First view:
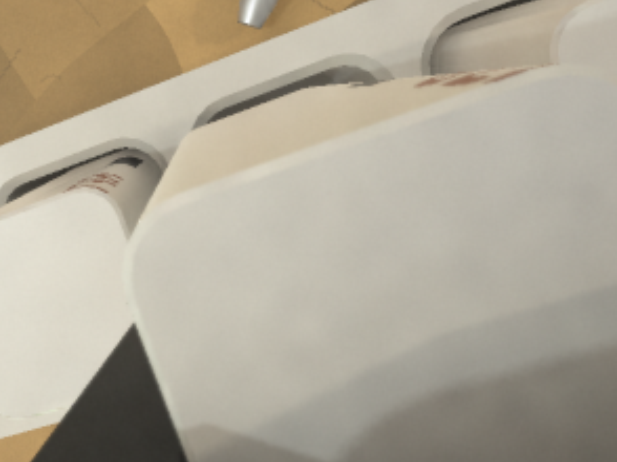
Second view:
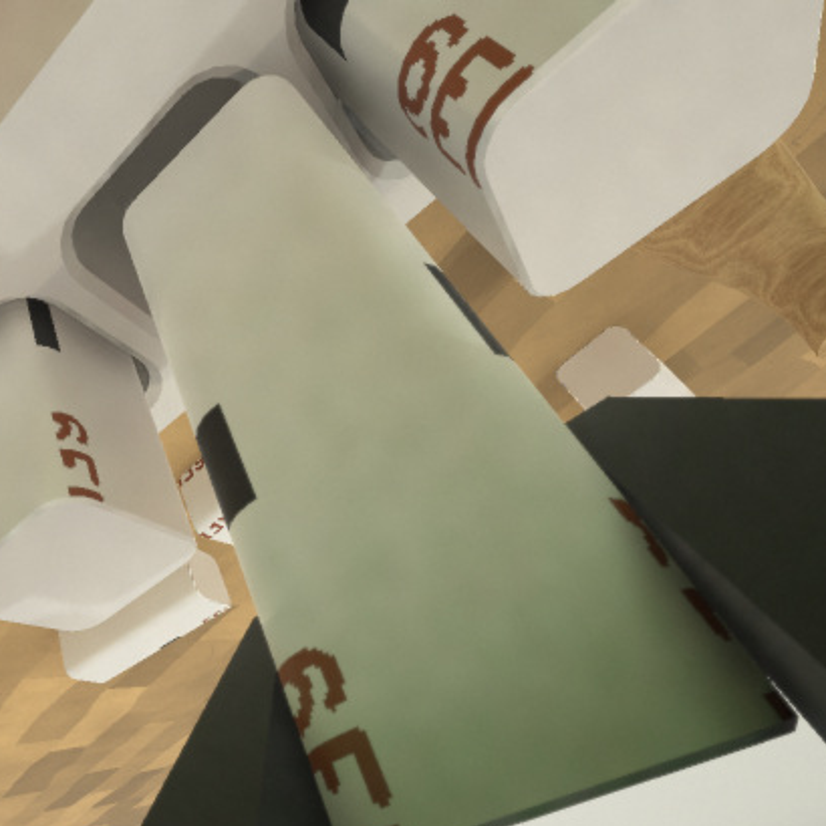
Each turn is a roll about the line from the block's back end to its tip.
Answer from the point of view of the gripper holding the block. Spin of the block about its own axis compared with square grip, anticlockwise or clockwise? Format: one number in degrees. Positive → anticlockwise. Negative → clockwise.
0
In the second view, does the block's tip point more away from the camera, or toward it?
Away
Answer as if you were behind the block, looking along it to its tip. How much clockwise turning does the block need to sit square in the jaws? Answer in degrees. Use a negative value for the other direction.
0
